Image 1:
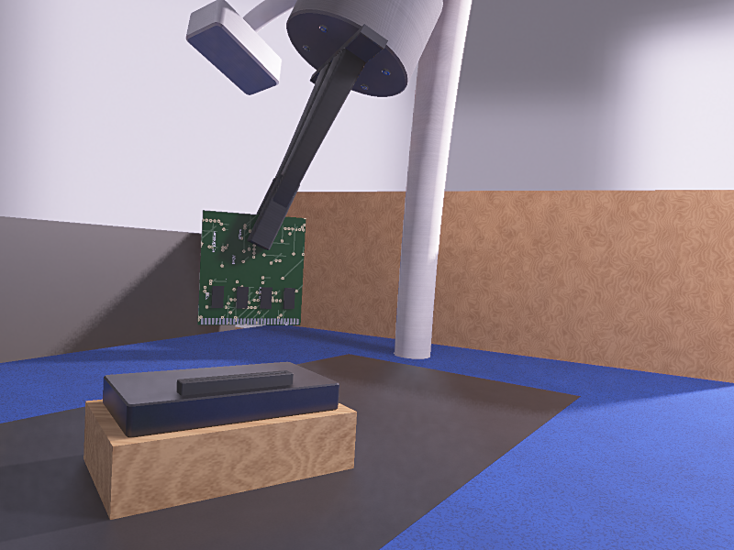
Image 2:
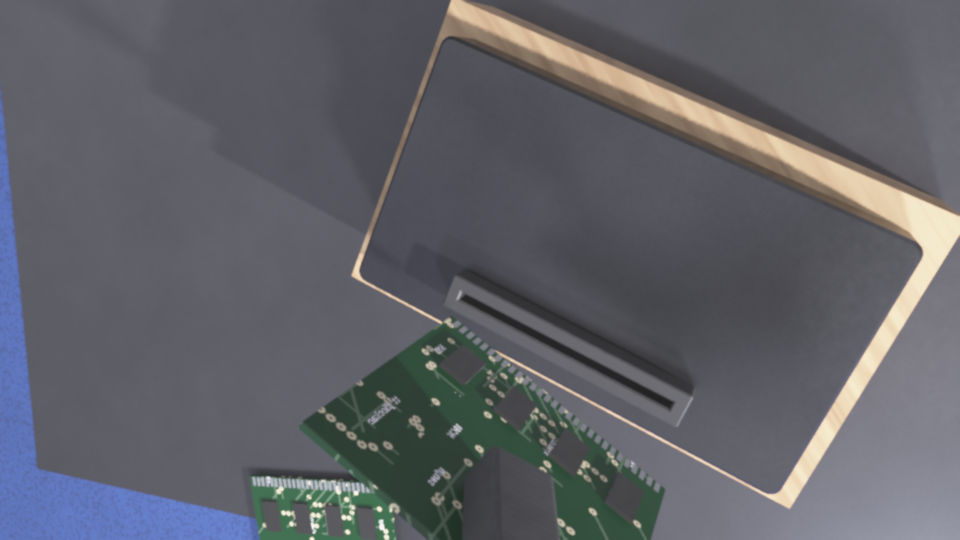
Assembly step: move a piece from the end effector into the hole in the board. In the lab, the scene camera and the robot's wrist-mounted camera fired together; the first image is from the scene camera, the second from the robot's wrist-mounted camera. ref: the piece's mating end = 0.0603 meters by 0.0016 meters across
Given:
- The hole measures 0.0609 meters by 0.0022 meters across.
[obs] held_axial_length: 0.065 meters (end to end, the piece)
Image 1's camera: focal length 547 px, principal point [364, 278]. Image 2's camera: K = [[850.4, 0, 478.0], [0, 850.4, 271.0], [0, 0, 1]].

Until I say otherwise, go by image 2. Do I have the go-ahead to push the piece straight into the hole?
Not yet. Turn the piece 12 degrees anticlockwise, as seen from its tail end. Move the piece 5.7 mm to the left and 2.7 mm toward the top of the picture. Then guide it straight in.
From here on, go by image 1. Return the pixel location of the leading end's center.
[250, 325]
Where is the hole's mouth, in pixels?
[238, 376]
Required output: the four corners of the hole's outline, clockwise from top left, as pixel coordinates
[186, 380], [283, 371], [285, 372], [187, 380]
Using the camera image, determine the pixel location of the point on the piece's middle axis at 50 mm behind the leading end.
[254, 240]
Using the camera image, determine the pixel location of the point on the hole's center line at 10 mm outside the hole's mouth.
[238, 359]
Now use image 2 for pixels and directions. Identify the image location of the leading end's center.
[554, 402]
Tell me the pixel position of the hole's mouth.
[562, 349]
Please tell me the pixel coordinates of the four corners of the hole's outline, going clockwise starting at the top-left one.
[462, 293], [671, 401], [667, 408], [459, 300]
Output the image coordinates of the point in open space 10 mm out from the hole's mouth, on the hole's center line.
[552, 361]
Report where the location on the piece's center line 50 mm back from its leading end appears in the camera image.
[480, 506]
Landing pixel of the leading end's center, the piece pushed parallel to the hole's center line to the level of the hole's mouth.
[584, 361]
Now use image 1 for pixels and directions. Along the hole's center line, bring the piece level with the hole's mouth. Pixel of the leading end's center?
[248, 375]
